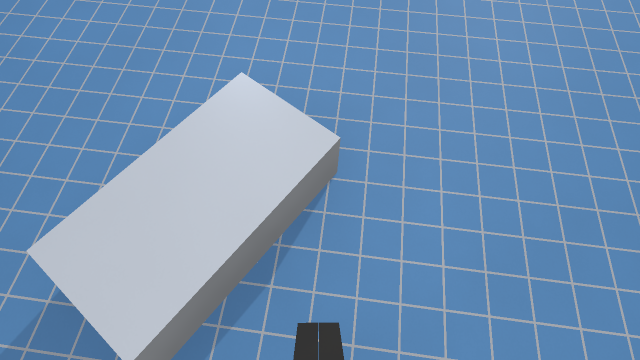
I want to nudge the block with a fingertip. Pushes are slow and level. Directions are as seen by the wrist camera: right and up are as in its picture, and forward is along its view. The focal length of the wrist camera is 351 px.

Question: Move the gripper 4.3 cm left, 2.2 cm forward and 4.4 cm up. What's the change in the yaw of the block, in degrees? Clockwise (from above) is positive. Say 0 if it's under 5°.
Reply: 0
